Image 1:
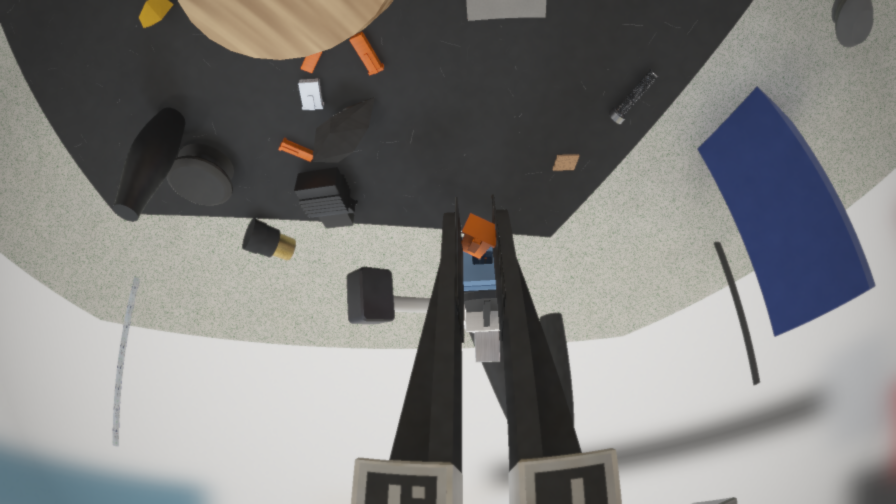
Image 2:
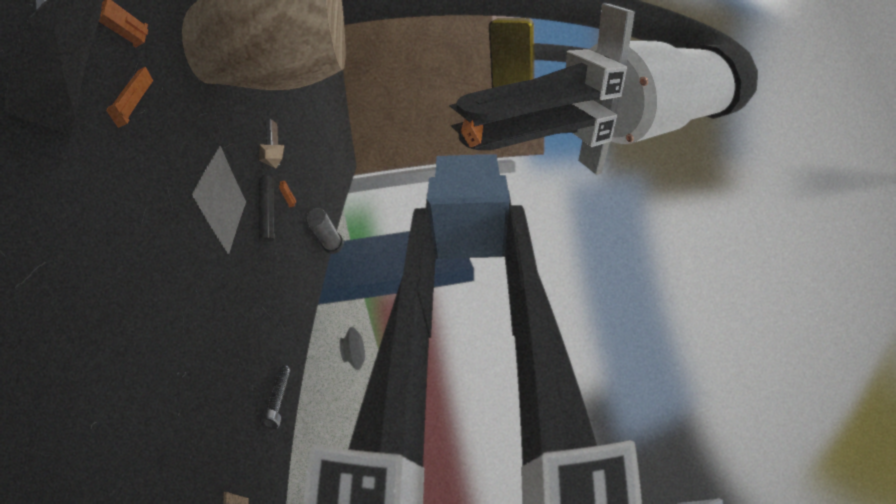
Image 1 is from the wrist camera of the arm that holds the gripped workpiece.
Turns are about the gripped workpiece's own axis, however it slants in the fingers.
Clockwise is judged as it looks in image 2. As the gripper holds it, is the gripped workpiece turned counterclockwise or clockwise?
counterclockwise
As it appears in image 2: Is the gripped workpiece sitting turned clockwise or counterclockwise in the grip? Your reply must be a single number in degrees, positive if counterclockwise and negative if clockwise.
27.3
